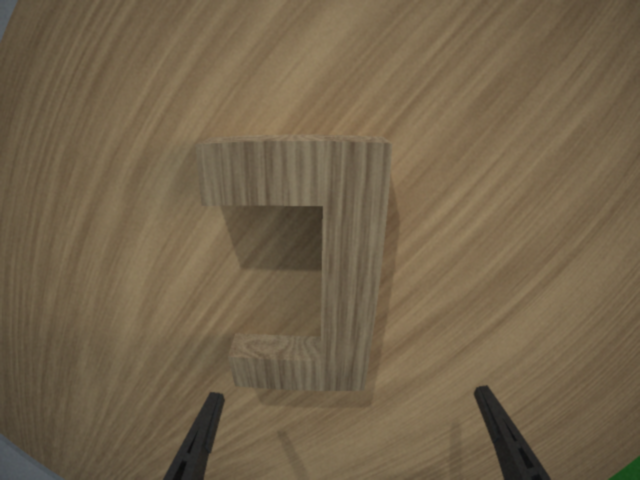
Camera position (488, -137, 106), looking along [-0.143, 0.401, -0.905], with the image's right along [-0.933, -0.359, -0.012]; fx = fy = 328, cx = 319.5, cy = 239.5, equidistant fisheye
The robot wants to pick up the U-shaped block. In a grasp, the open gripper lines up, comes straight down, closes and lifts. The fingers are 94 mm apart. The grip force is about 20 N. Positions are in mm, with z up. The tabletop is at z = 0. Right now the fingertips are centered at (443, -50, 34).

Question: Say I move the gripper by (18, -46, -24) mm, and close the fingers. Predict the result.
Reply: It's held firmly, and lifts cleanly.

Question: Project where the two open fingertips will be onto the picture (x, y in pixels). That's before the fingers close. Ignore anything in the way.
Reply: (219, 247) and (485, 245)

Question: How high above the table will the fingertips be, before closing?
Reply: 9 mm

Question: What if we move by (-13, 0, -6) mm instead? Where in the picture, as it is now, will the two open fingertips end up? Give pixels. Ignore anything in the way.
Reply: (259, 394) and (491, 383)
